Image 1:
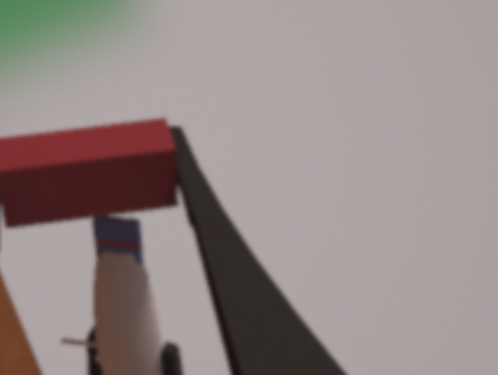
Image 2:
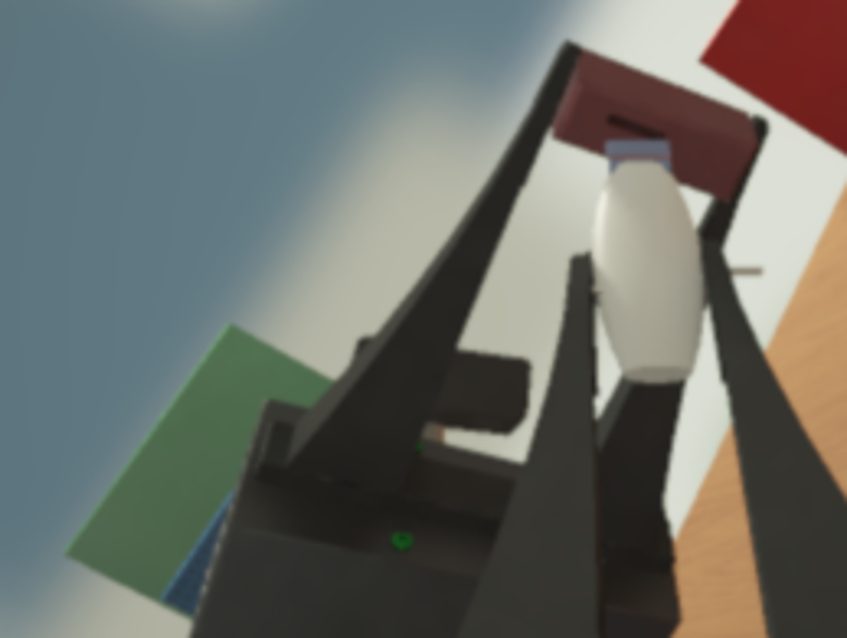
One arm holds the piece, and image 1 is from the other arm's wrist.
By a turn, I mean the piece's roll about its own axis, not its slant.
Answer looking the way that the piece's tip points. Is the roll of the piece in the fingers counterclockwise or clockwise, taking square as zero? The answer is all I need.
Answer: clockwise
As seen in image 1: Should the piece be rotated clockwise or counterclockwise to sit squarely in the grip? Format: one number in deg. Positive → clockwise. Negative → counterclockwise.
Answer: 7
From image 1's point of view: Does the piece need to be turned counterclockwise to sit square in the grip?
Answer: no
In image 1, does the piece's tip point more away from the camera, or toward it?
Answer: toward
